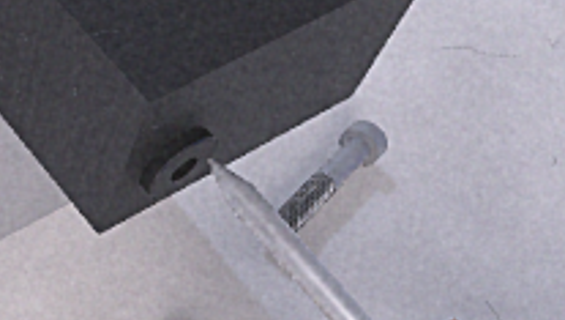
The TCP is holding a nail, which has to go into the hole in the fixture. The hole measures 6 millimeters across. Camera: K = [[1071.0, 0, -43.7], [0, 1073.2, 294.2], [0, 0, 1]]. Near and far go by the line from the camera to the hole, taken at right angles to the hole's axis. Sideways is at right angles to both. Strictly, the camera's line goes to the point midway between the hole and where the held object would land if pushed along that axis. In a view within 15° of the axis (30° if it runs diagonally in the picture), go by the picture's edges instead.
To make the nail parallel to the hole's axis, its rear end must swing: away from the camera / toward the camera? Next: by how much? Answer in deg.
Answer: Toward, 17 degrees

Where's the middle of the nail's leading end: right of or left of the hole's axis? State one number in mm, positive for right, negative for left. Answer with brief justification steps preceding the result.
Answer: Leading end at (209,159), hole at (184,169)
Gap along the axis ≈ 0.8 mm
Pushed straight in, it lands at (206,156)
Its miss has a component of 25.2 px right
Scale that way ≈ 5.8 px/mm
Offset = 25.2 / 5.8 = 4.3 mm
=> +4.3
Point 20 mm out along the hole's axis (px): (257,253)
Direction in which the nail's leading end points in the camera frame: [-0.65, -0.76, 0.08]
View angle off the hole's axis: 71 degrees
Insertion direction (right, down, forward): [-0.55, -0.75, 0.36]
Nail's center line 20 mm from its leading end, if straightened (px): (283,242)
